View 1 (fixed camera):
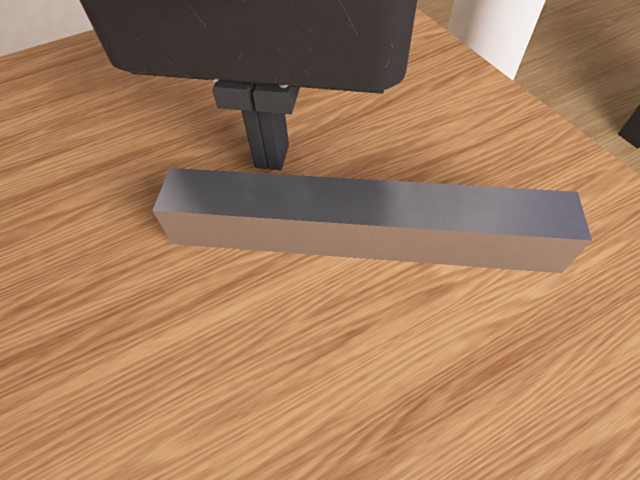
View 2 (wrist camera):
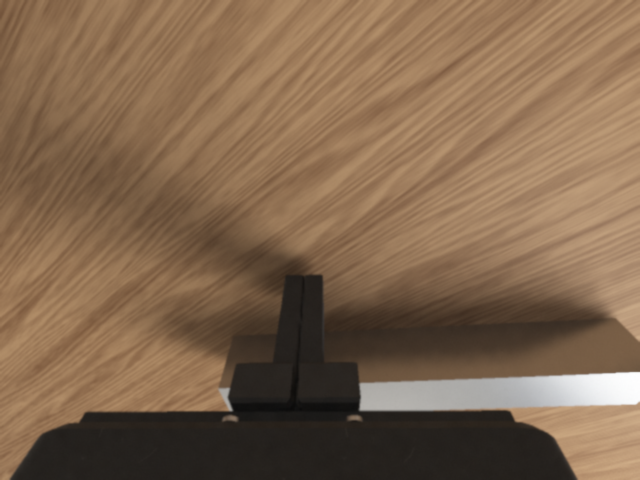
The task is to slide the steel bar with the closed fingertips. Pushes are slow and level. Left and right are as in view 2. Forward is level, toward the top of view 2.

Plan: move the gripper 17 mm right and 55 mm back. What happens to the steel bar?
It slides, and turns counterclockwise by about 15° (seen from above).
